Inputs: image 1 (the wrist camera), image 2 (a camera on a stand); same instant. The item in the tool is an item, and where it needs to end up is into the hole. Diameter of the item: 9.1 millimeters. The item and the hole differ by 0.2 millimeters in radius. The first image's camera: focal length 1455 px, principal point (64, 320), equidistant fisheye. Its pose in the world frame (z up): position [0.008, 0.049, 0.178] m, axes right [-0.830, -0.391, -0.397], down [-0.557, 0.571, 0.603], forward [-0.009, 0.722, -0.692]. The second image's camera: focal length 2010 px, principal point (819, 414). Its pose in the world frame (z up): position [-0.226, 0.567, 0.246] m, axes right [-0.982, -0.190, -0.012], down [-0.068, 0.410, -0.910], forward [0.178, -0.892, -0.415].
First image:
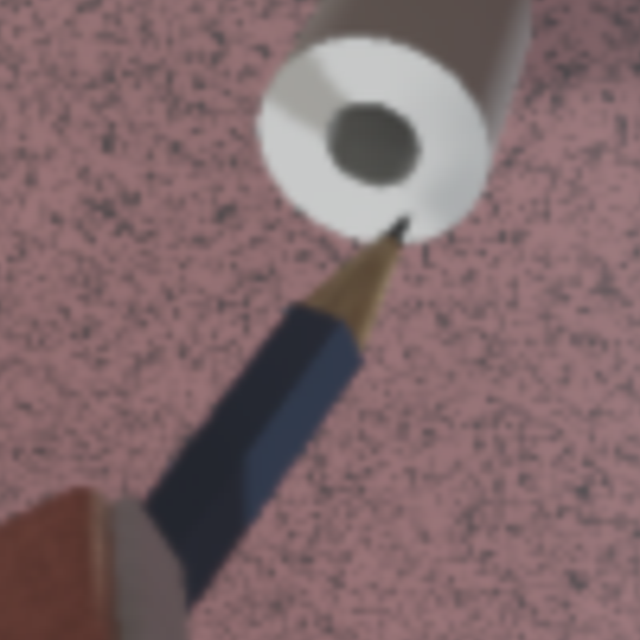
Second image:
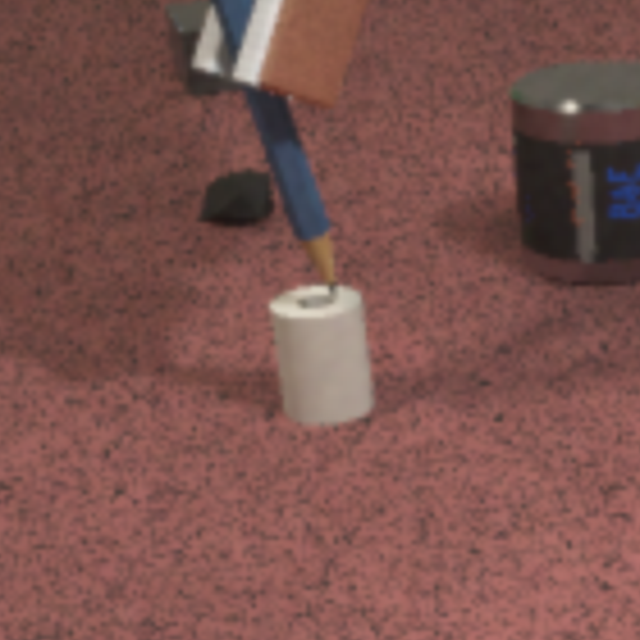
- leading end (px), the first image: (407, 217)
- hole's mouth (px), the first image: (372, 144)
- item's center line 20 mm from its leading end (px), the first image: (312, 352)
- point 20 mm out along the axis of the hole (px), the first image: (317, 266)
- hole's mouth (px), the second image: (316, 301)
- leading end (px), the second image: (335, 297)
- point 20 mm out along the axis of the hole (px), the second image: (307, 227)
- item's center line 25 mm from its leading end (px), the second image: (305, 210)
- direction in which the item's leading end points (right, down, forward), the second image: [0.16, 0.82, 0.55]
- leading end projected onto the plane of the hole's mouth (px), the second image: (336, 306)
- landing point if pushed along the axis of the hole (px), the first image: (413, 201)
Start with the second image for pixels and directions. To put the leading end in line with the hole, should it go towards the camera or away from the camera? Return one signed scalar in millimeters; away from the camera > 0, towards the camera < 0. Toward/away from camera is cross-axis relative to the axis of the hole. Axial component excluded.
5.3
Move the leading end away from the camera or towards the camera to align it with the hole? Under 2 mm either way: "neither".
away
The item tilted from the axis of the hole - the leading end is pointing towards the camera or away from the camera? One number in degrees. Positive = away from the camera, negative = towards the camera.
7
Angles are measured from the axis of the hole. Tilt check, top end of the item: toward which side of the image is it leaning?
Left
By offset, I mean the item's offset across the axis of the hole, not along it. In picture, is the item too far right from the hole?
Yes
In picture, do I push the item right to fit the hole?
No
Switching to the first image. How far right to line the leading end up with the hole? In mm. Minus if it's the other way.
-5.7
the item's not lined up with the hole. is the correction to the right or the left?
to the left
